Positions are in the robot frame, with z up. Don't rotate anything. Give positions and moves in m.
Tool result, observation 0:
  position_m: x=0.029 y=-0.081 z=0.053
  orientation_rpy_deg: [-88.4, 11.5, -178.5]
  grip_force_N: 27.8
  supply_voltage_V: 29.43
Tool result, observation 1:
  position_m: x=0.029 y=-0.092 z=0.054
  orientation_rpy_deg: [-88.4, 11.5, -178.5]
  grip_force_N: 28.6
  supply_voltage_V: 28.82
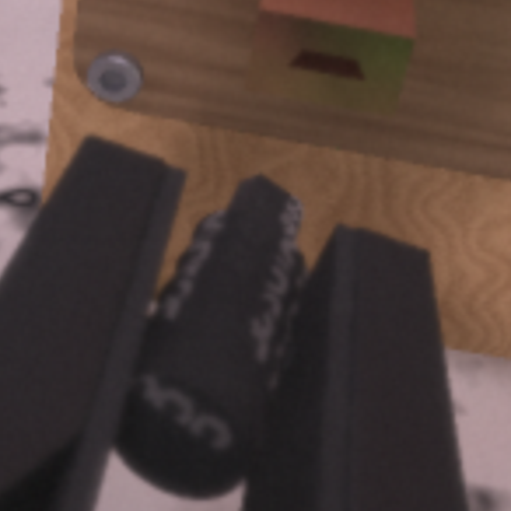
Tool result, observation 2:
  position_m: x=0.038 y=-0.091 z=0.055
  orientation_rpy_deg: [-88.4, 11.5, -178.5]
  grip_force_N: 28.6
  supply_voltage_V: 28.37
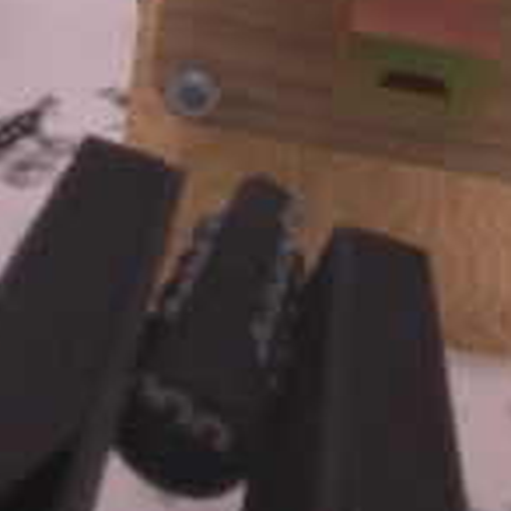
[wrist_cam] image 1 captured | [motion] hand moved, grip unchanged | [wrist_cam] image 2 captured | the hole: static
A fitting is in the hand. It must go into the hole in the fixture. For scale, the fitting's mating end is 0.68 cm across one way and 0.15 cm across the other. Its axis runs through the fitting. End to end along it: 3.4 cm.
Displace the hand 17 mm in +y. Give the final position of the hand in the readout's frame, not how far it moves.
x=0.038 y=-0.074 z=0.055
